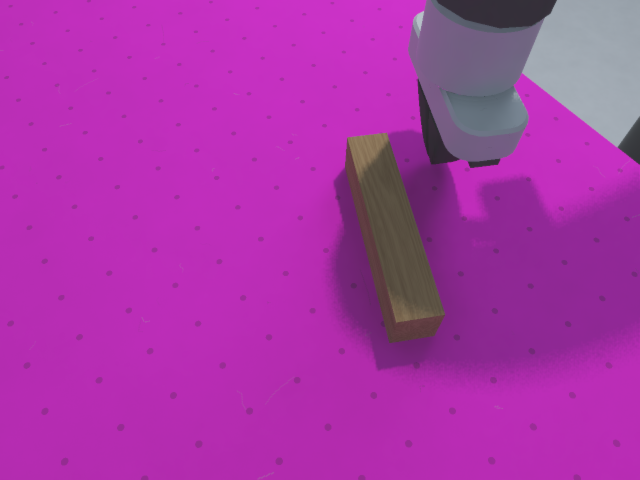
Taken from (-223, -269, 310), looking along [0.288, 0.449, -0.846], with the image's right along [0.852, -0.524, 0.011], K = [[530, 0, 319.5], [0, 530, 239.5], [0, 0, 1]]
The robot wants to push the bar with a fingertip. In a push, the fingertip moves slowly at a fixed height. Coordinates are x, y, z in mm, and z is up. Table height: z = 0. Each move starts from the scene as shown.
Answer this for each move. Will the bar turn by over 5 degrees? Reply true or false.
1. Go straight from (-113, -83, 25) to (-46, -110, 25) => true
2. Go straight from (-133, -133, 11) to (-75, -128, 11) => false
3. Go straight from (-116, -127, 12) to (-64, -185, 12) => true
